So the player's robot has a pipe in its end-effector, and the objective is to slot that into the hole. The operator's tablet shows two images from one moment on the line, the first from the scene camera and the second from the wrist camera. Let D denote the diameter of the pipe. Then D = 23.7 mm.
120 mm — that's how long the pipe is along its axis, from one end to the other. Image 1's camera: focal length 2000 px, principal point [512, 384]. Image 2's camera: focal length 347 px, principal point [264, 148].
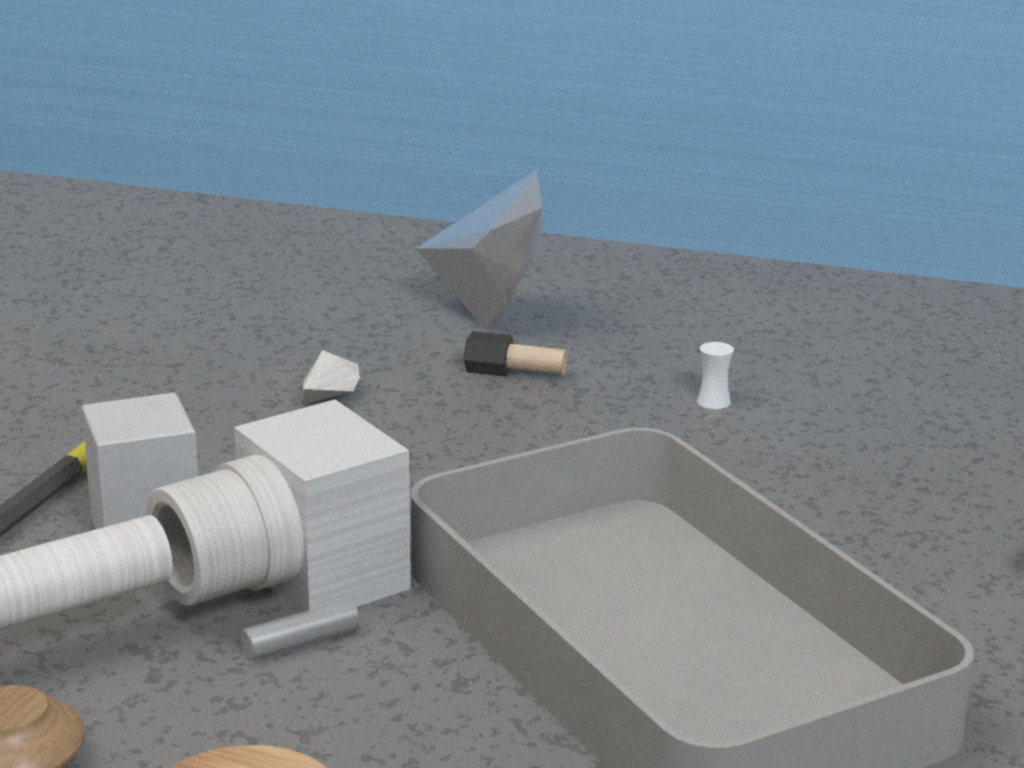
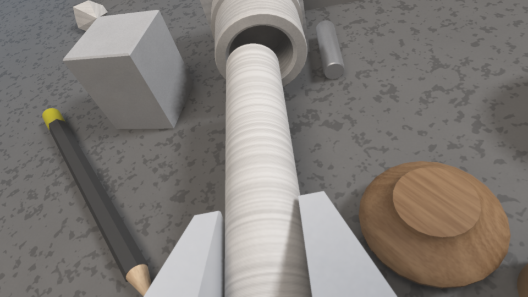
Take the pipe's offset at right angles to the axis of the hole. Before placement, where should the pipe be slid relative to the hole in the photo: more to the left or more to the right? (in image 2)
It should be slid more to the right.
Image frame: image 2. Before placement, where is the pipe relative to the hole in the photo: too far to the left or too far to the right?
It's too far to the left.
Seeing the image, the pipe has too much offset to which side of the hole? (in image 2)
The left
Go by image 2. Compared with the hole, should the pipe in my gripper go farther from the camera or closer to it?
It should go closer to the camera.
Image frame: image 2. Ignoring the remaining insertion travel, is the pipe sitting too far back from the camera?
Yes.
